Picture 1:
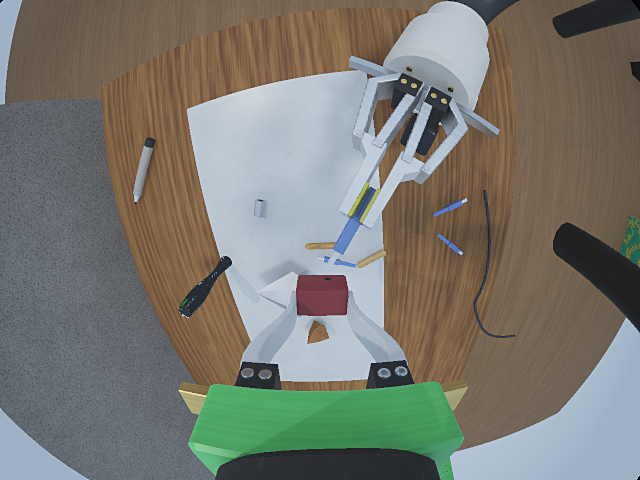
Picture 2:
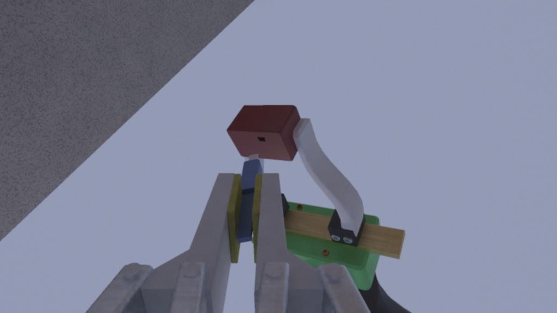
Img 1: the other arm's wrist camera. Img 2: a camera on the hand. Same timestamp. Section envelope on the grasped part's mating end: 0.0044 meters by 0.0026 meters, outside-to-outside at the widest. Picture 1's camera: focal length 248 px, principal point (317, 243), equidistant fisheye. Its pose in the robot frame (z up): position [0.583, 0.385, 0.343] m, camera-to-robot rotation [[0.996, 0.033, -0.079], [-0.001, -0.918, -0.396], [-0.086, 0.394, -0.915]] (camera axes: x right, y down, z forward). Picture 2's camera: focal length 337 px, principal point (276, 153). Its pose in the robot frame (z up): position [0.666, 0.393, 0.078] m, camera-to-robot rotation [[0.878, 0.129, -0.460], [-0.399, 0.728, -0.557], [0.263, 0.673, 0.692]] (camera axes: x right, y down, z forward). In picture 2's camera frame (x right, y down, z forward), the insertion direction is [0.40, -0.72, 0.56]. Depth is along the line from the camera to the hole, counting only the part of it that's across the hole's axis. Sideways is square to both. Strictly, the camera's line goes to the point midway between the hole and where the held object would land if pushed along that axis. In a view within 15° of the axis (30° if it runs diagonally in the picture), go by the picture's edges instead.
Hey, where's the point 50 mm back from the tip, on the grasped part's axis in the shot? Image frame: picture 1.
(366, 201)
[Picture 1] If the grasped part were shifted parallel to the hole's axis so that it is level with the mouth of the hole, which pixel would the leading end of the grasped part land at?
(329, 279)
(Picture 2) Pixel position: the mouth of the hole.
(261, 139)
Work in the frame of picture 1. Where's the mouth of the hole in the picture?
(327, 278)
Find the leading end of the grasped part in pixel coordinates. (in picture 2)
(254, 156)
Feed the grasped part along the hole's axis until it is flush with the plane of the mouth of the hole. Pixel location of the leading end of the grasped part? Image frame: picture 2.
(264, 140)
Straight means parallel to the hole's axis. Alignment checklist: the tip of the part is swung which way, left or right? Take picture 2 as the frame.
left
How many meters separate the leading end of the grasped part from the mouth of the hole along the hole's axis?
0.0117 m
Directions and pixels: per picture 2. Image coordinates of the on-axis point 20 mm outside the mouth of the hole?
(244, 167)
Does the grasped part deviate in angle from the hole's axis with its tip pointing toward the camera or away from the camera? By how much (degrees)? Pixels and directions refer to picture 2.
Away, 32 degrees
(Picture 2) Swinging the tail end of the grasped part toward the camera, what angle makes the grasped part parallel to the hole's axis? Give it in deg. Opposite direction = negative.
-32
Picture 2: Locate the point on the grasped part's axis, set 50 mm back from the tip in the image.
(246, 220)
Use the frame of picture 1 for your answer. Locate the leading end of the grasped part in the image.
(330, 264)
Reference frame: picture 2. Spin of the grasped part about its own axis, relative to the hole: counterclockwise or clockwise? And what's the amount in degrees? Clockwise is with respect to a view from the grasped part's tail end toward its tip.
Hard to tell from this view: probably between 28 degrees clockwise and 20 degrees counterclockwise. I'd look again from closer, or from another side.
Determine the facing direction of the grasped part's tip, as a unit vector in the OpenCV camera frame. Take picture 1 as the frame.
[-0.49, 0.87, 0.09]
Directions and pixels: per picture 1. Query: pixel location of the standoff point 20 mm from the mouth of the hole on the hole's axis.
(328, 253)
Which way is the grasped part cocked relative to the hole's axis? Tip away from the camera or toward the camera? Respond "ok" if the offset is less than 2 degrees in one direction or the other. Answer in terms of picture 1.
Toward
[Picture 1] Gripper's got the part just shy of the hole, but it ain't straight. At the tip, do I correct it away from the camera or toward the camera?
Away
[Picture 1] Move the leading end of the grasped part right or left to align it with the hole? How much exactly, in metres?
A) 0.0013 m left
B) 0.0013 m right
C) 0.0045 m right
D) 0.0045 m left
A
